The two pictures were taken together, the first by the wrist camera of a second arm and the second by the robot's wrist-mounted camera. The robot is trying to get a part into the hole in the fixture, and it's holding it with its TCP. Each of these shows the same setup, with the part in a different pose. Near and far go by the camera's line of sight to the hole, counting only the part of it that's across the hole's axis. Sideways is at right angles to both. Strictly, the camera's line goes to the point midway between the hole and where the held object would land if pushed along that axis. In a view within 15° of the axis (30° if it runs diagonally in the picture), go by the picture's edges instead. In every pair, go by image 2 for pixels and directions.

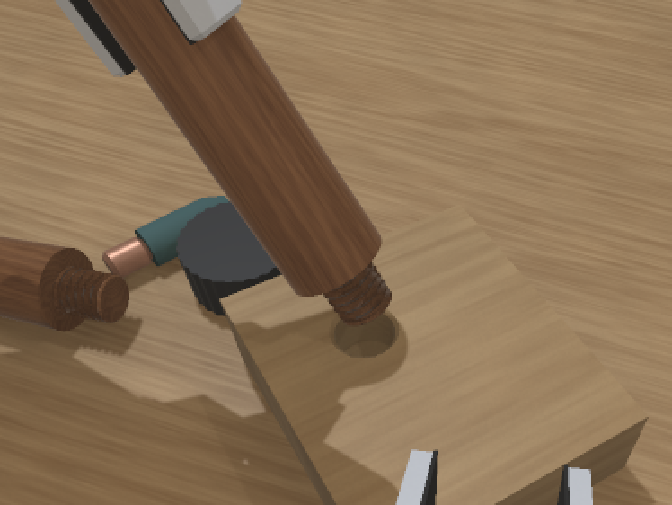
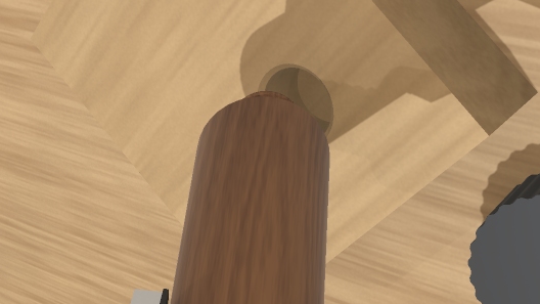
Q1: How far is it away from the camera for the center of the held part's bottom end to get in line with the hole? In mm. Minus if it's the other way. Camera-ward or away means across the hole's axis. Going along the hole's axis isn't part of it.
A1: -1.8

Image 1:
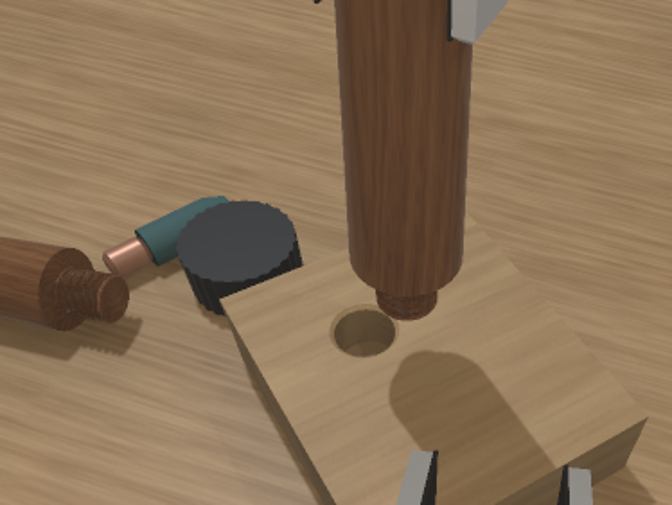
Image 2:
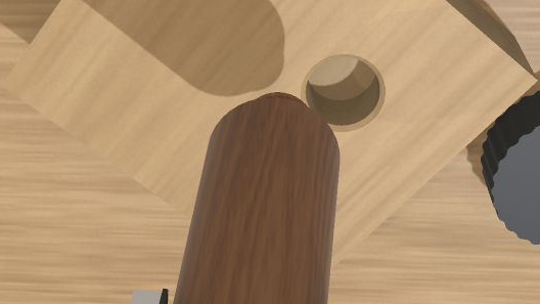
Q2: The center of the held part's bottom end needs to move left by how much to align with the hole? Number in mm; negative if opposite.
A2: -14.3
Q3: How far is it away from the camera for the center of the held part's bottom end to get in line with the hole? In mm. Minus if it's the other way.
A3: 2.4

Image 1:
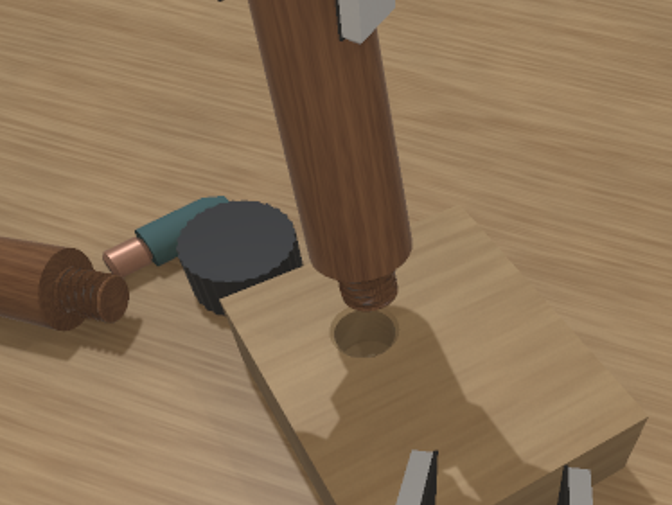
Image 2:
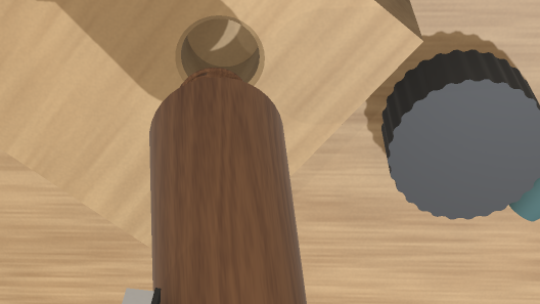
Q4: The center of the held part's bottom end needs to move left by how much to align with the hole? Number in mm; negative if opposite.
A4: 0.0
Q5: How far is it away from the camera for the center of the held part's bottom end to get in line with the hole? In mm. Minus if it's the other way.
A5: -4.6
